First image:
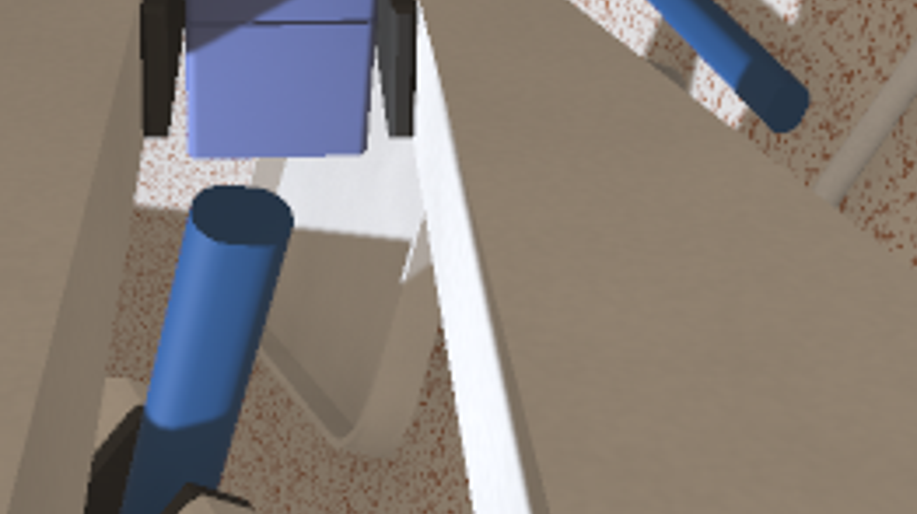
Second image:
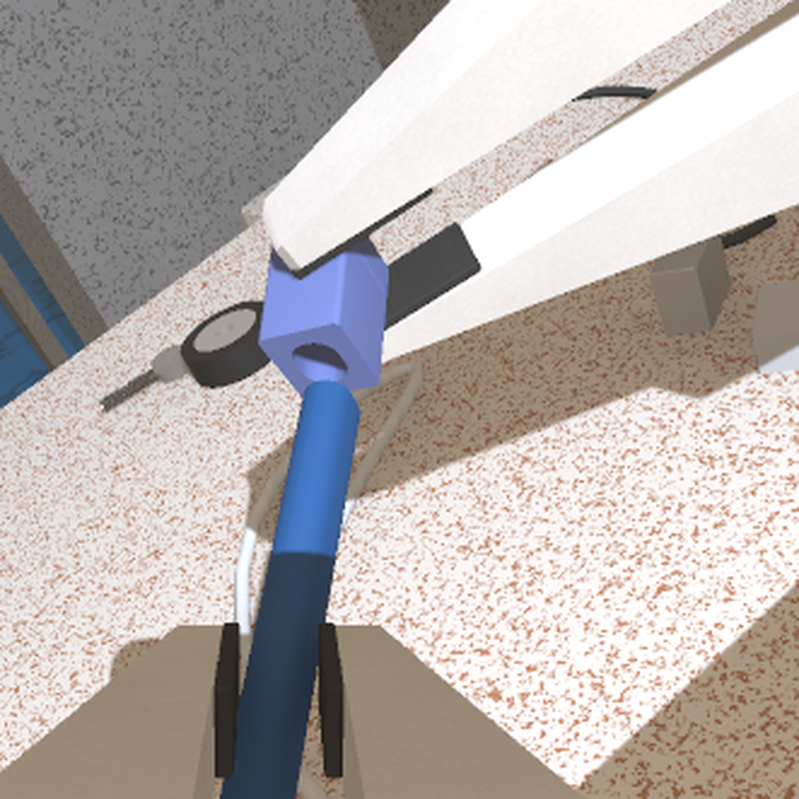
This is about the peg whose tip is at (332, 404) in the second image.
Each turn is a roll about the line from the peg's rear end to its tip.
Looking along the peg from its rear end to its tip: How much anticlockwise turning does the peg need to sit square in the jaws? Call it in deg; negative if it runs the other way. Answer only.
-26
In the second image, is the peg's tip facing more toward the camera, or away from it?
away
